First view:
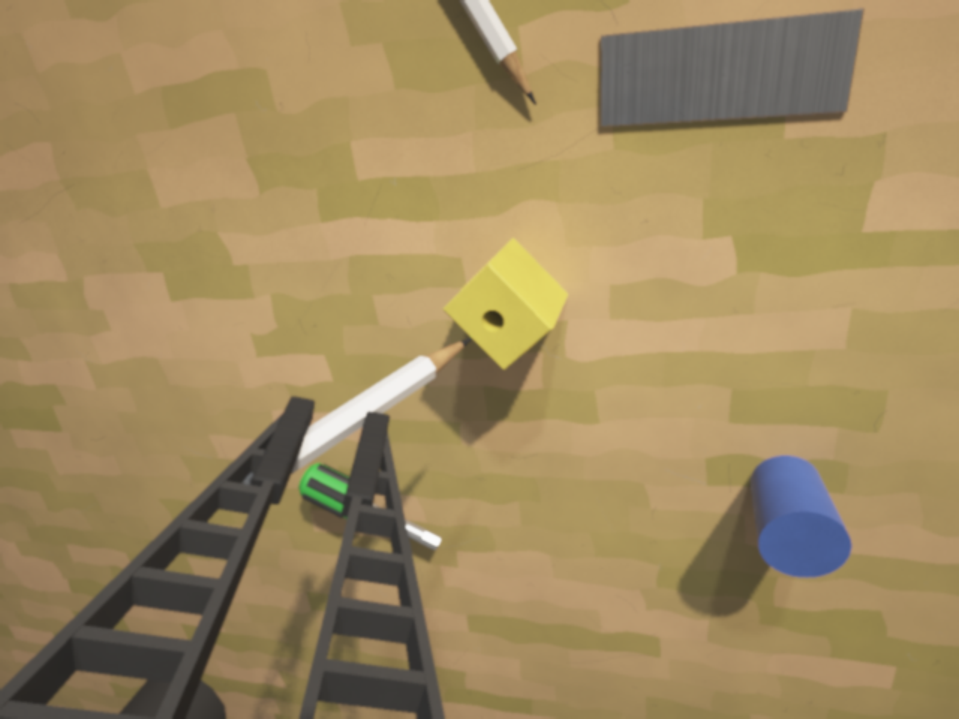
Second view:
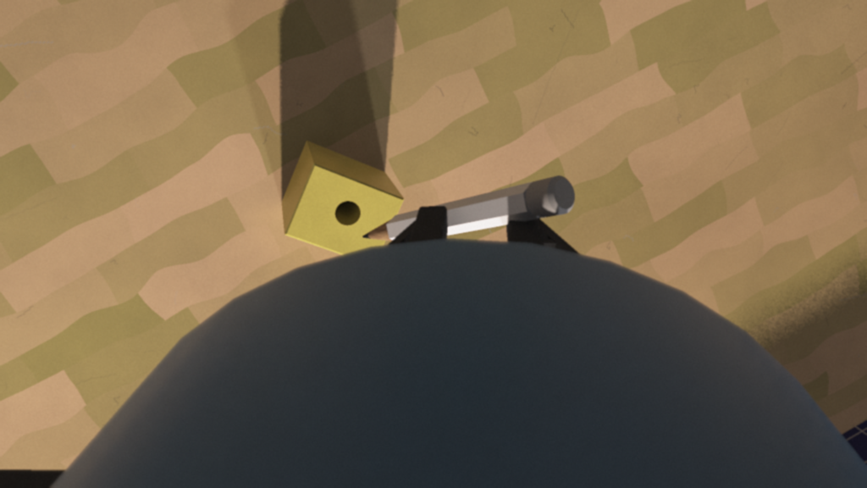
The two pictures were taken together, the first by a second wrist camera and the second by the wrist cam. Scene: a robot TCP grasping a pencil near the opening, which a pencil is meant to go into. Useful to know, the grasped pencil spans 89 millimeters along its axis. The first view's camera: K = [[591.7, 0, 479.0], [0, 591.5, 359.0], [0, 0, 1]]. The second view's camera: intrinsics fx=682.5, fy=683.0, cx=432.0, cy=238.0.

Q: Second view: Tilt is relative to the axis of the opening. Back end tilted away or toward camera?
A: toward
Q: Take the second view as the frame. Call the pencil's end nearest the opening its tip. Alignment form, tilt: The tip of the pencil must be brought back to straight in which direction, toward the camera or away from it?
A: The tip must be brought back 14° toward the camera.
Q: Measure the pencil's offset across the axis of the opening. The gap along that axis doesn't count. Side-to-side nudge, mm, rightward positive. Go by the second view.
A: -1.9 mm
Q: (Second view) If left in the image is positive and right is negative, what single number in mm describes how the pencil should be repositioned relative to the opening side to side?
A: +1.9 mm
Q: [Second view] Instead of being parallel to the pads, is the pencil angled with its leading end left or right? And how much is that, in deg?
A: 41° left
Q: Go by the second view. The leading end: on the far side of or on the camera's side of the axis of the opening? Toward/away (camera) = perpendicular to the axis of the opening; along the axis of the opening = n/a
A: far side
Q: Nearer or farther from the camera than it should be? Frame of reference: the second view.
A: farther
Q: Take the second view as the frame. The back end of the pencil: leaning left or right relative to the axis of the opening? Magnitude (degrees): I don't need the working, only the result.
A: 30° right
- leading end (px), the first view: (471, 338)
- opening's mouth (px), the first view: (492, 320)
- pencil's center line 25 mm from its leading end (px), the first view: (418, 373)
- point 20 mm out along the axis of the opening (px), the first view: (479, 340)
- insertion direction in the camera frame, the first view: [0.27, -0.41, 0.87]
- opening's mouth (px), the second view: (347, 213)
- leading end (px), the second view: (363, 236)
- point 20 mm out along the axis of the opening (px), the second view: (354, 230)
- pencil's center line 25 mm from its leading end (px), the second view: (406, 227)
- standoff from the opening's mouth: 23.3 mm
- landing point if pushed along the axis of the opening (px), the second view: (354, 216)
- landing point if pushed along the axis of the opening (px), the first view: (488, 315)
